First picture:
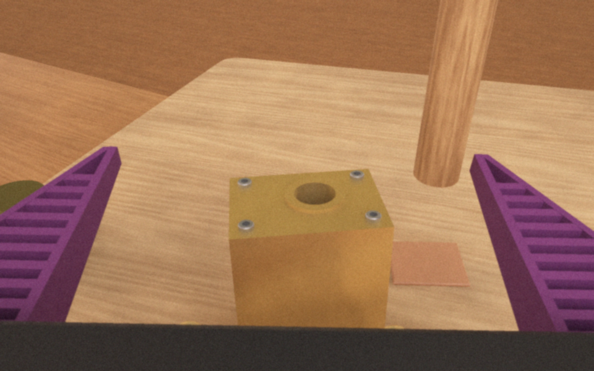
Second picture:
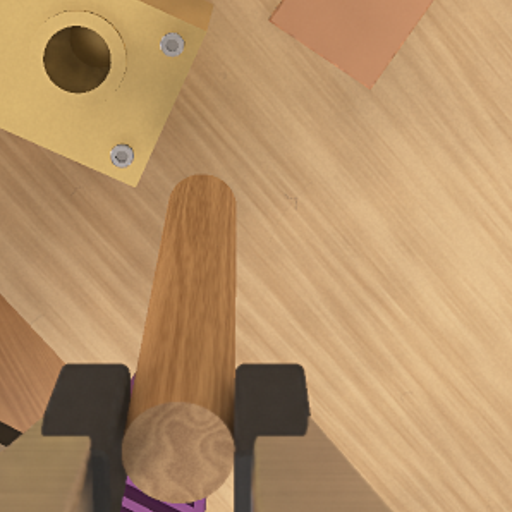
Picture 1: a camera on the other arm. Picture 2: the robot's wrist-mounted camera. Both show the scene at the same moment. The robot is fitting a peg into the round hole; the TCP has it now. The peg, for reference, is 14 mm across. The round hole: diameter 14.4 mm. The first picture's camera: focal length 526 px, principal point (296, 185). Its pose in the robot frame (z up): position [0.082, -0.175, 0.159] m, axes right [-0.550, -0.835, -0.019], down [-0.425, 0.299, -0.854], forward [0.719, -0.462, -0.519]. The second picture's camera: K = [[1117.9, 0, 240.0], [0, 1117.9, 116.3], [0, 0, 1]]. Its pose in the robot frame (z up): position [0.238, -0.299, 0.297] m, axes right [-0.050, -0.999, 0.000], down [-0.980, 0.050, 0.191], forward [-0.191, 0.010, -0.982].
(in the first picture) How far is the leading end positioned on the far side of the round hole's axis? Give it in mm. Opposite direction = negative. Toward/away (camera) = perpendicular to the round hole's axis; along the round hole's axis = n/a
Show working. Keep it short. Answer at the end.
Leading end at (435, 174), round hole at (314, 193)
Gap along the axis ≈ 13.0 mm
Pushed straight in, it lands at (431, 209)
Its miss has a component of 8.3 px towards the camera
Scale that way ≈ 1.62 px/mm
Offset = 8.3 / 1.62 = 5.1 mm
=> -5.1
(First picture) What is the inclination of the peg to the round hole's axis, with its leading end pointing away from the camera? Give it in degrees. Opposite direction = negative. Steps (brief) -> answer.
Leading end at (435, 174)
50 mm back along its center line: (466, 12)
If it were straight, that would be at (458, 9)
The difference has a component of 2.1 px towards the camera
At about 1.0 px/mm, that's 2.1 / 1.0 = 2.1 mm
Its back end leans asin(2.1 / 50) = 2° that way, so its leading end points away from the camera
=> 2
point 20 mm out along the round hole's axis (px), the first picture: (314, 140)
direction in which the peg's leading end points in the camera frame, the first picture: [-0.01, 0.83, 0.56]
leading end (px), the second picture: (202, 206)
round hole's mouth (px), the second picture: (77, 59)
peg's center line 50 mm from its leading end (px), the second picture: (192, 307)
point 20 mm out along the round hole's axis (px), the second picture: (62, 74)
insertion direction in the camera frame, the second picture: [0.00, -0.19, 0.98]
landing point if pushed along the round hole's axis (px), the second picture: (204, 190)
